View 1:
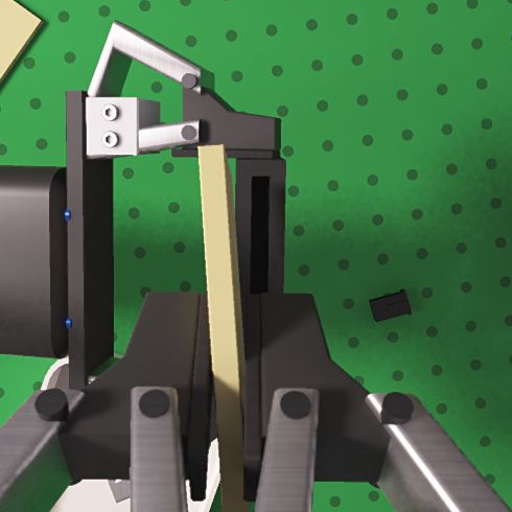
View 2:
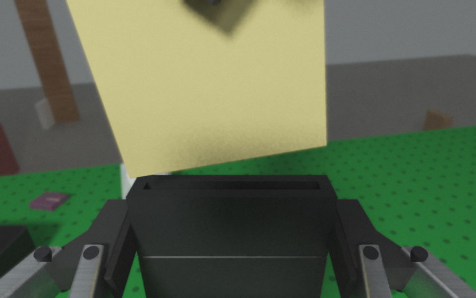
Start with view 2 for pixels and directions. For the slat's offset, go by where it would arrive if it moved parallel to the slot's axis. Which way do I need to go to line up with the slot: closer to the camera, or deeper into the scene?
Deeper into the scene.

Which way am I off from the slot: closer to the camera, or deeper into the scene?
Closer to the camera.

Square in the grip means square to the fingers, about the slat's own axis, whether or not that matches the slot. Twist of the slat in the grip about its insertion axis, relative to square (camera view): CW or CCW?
CCW

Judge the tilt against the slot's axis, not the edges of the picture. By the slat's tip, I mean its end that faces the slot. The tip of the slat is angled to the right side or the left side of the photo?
It is angled to the right side.

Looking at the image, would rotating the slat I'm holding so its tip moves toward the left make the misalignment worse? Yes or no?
No

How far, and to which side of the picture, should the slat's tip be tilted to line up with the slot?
8° to the left

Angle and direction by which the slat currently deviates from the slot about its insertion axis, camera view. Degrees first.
5° counterclockwise

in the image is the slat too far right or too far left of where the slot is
too far left

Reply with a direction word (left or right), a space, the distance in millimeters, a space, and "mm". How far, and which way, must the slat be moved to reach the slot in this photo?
right 1.2 mm
